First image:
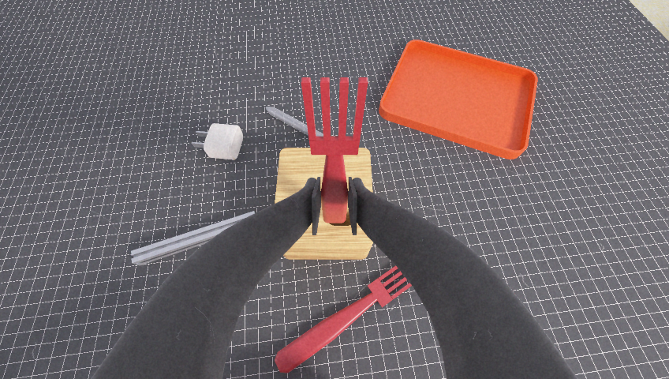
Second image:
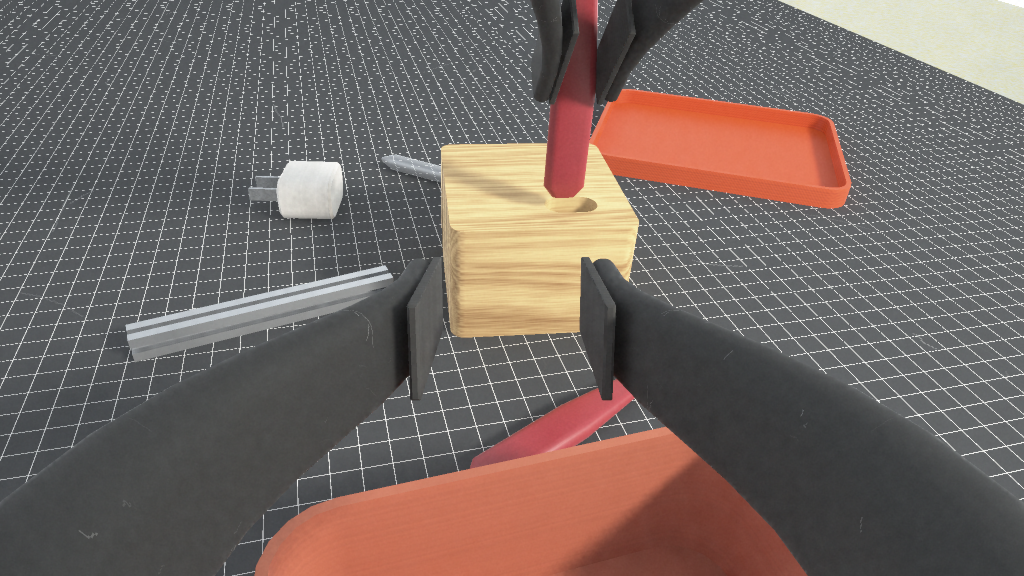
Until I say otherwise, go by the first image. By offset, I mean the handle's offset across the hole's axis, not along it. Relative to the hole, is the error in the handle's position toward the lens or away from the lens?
Toward the lens

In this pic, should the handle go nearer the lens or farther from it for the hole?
Farther

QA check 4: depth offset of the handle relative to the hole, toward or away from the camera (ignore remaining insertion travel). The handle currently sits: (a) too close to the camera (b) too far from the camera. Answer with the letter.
a

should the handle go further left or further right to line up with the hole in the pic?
further right
